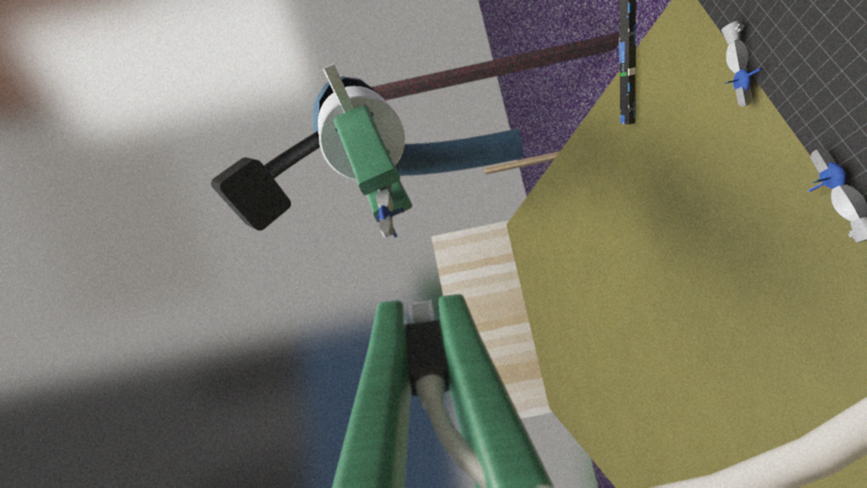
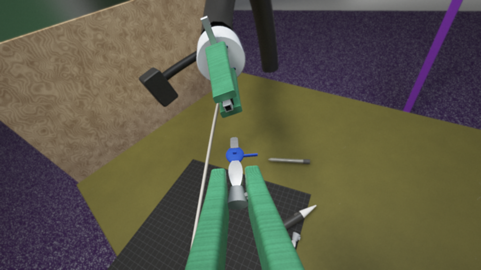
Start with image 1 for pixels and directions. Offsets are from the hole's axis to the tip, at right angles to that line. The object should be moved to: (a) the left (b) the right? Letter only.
b

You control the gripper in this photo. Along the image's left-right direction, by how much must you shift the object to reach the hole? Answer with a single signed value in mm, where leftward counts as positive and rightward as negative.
-11.2 mm

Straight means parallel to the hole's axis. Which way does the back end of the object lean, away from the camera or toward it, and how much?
Toward the camera, 4 degrees.

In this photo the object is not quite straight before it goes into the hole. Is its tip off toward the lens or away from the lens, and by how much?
Away from the lens, 4°

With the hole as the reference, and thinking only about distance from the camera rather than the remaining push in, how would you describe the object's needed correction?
Closer to the camera
